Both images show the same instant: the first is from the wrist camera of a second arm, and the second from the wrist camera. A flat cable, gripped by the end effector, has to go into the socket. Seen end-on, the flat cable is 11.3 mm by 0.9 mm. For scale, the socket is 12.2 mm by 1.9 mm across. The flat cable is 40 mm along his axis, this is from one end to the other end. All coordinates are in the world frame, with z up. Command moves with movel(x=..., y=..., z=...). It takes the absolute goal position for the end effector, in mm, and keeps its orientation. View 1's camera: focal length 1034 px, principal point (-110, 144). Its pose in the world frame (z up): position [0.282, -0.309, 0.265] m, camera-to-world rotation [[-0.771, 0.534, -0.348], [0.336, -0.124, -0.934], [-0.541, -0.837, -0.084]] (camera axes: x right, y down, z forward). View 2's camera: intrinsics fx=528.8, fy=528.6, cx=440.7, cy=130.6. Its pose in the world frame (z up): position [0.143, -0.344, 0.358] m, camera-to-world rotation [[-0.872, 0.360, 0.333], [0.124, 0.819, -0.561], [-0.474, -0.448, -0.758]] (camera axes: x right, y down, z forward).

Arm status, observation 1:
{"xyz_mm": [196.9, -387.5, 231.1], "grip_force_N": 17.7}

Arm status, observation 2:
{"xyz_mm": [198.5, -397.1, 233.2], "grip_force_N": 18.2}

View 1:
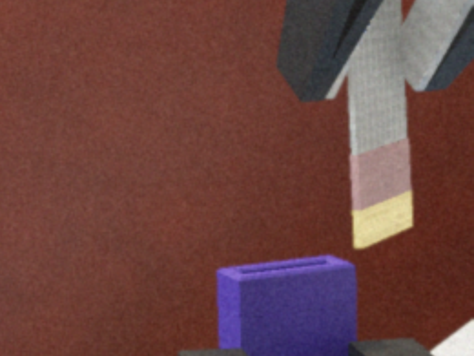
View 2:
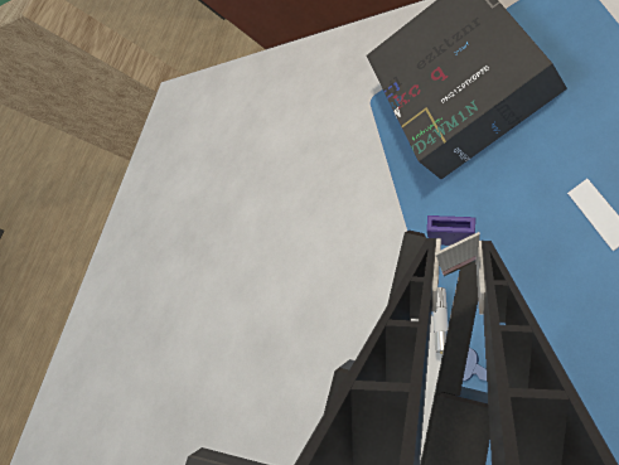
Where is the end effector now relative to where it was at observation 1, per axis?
[1.6, -9.6, 2.1]
